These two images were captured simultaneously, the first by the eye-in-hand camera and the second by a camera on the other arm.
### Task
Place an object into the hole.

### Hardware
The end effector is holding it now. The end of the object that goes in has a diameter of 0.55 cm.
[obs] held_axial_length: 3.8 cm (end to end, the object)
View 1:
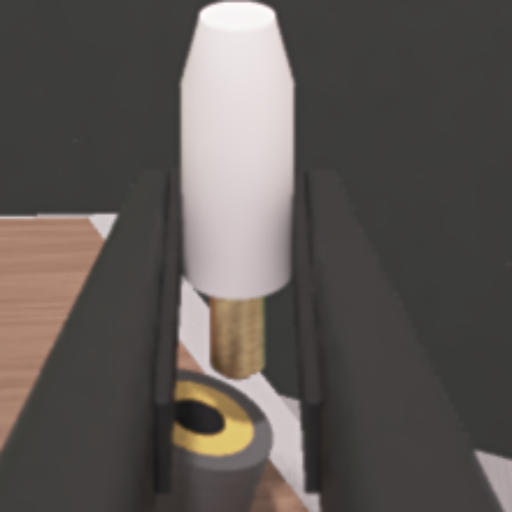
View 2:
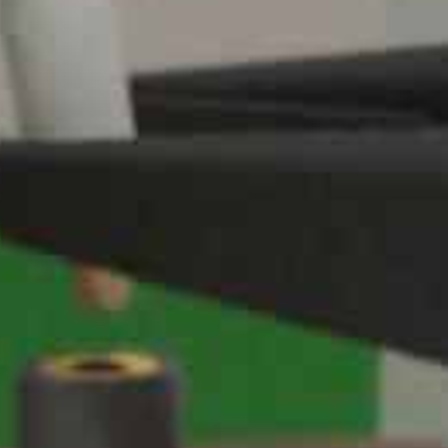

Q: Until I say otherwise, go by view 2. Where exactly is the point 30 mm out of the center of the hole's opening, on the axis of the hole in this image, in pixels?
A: (94, 59)
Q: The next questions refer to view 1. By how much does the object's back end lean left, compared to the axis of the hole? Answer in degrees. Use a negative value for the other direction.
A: 16
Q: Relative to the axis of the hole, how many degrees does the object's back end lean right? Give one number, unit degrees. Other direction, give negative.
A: -16
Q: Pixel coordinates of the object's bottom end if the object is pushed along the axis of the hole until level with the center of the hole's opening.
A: (220, 419)
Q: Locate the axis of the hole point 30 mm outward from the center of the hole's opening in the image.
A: (285, 152)
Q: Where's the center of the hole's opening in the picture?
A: (197, 417)
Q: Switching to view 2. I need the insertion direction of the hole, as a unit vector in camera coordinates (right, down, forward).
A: [-0.01, 0.99, 0.13]
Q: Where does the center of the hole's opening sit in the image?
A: (97, 367)
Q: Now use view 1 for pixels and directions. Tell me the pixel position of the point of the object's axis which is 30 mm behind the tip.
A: (237, 90)
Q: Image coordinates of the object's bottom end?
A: (237, 369)
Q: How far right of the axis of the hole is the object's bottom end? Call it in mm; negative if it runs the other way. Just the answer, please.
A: 2.2
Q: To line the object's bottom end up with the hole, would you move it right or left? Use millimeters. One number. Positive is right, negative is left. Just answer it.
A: -2.2
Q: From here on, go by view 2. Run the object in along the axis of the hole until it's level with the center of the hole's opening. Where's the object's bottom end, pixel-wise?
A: (105, 362)
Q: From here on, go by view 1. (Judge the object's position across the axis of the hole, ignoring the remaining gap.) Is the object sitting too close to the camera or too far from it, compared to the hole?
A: Too far
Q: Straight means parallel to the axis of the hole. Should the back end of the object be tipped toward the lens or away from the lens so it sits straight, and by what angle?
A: Away from the lens, 4°
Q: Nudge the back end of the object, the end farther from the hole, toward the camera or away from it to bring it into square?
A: Away from it
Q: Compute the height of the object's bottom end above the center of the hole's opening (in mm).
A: 6.0 mm
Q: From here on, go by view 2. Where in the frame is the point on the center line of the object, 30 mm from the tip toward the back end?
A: (56, 14)
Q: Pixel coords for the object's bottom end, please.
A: (104, 302)
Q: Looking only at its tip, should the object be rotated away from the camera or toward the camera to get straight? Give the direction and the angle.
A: Toward the camera, 15°
